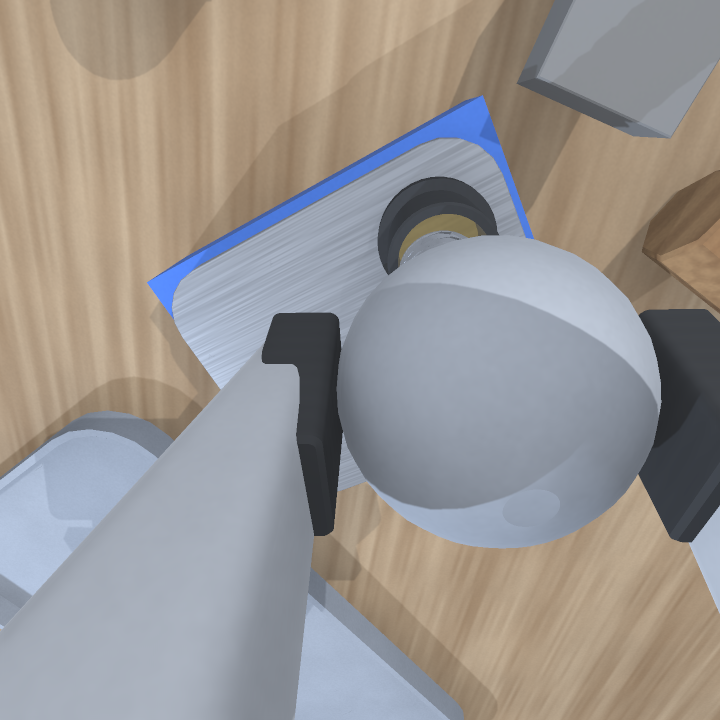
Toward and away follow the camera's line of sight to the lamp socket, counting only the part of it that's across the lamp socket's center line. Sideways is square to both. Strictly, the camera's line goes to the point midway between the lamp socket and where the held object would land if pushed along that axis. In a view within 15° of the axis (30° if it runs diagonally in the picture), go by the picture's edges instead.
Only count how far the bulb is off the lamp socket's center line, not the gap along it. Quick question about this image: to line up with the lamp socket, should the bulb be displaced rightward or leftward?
It should be displaced rightward.
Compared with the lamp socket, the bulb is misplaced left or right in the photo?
Left
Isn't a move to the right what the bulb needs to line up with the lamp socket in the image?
Yes
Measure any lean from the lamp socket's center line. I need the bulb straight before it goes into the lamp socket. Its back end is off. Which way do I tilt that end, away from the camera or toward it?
Toward the camera.
